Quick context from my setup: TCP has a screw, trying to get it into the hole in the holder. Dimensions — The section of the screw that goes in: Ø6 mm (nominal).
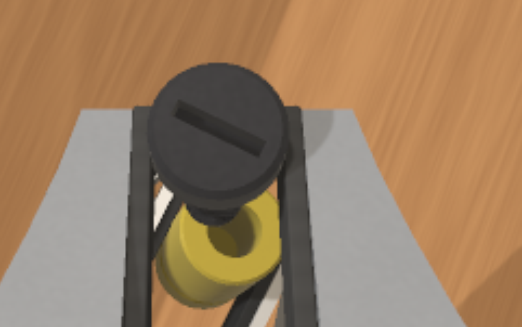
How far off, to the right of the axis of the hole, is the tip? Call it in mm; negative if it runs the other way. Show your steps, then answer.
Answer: Tip at (213, 198), hole at (234, 229)
Gap along the axis ≈ 16.4 mm
Pushed straight in, it lands at (188, 230)
Its miss has a component of 46.6 px to the left
Scale that way ≈ 8.66 px/mm
Offset = 46.6 / 8.66 = 5.4 mm
Answer: -5.4

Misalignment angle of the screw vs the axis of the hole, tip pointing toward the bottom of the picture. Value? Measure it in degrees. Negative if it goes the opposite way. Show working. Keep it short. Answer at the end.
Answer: Tip at (213, 198)
20 mm back along its center line: (217, 145)
If it were straight, that would be at (255, 146)
The difference has a component of 1.0 px toward the top of the picture
At about 11.58 px/mm, that's 1.0 / 11.58 = 0.1 mm
Its tail end leans asin(0.1 / 20) = 0° that way
Answer: 0

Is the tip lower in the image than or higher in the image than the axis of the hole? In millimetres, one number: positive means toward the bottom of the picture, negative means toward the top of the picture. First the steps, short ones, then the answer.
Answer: Tip at (213, 198), hole at (234, 229)
Gap along the axis ≈ 16.4 mm
Pushed straight in, it lands at (188, 230)
Its miss has a component of 1.8 px toward the bottom of the picture
Scale that way ≈ 8.62 px/mm
Offset = 1.8 / 8.62 = 0.2 mm
Answer: 0.2

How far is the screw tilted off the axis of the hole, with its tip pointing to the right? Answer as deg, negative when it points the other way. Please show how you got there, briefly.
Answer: Tip at (213, 198)
20 mm back along its center line: (217, 145)
If it were straight, that would be at (255, 146)
The difference has a component of 37.7 px to the left
At about 11.78 px/mm, that's 37.7 / 11.78 = 3.2 mm
Its tail end leans asin(3.2 / 20) = 9° that way, so its tip points to the right
Answer: 9

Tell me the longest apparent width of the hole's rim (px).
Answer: 57 px

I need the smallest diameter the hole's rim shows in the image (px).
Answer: 54 px

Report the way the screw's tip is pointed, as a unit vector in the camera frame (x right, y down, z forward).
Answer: [0.00, 0.22, 0.97]
